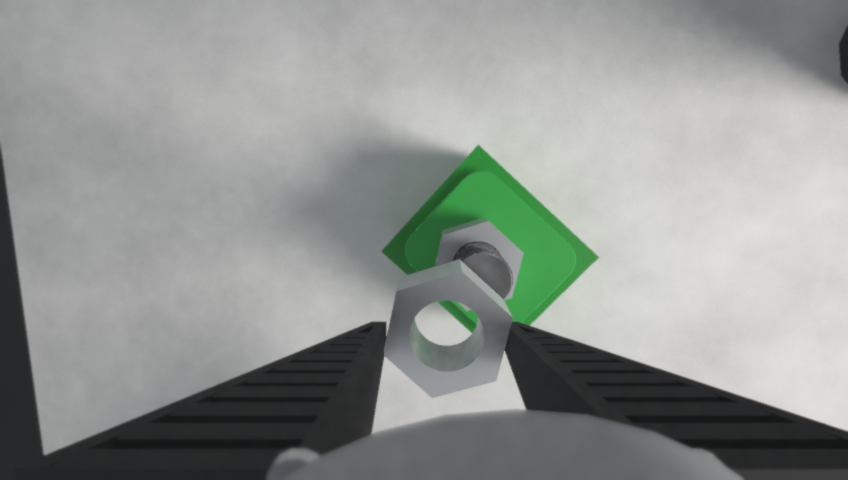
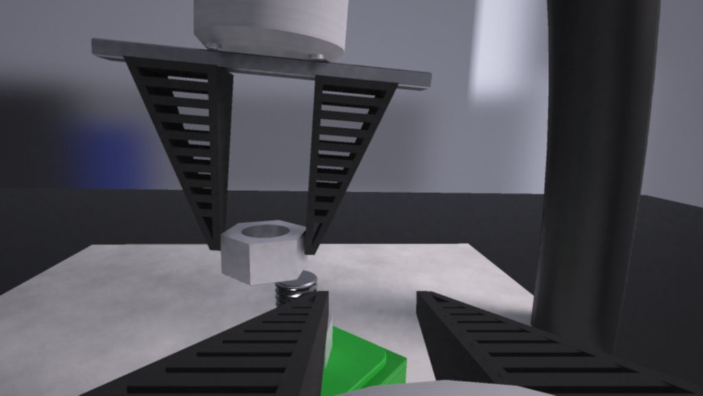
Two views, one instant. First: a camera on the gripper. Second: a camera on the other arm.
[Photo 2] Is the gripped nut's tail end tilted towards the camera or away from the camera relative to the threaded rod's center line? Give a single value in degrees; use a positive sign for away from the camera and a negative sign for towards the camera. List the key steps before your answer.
Leading end at (266, 268)
10 mm back along its center line: (266, 246)
If it were straight, that would be at (266, 246)
The difference has a component of 0.0 px away from the camera
At about 0.75 px/mm, that's 0.0 / 0.75 = 0.0 mm
Its tail end leans asin(0.0 / 10) = 0° that way
So: 0
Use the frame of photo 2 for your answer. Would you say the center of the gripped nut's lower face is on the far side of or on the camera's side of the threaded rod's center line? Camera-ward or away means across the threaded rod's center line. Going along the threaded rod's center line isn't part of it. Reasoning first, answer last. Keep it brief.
Photo 2: leading end at (266, 268), threaded rod at (296, 277)
Photo 1: leading end at (446, 315), threaded rod at (483, 281)
Let g be the gap along the axis, d the offset away from photo 2's camera, and s the offset to the right in photo 2
s ≈ -13.2 mm
In photo 2 it looks 4.1 mm out along the axis: 0.92 g + 0.39 d + 0.02 s = 4.1
In photo 1 it looks 5.5 mm out along the axis: 0.27 g - 0.91 d + 0.3 s = 5.5
Solving: g = 8.1 mm, d = -8.0 mm
So: Camera's side
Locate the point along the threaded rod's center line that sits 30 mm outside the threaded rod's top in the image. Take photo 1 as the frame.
(496, 311)
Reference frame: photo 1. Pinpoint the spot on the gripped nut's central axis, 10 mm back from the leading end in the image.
(446, 326)
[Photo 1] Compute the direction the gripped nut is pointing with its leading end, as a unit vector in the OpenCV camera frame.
[0.06, -0.13, 0.99]
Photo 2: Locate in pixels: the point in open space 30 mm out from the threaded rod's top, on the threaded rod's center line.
(296, 214)
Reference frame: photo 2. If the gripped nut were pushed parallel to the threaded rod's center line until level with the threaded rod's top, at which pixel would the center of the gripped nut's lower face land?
(266, 285)
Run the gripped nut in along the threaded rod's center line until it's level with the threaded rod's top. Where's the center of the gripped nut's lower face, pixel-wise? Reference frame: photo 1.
(446, 307)
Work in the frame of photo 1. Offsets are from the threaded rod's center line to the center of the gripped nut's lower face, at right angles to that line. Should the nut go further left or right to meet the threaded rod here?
right
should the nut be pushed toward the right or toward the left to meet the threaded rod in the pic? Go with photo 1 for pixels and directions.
toward the right
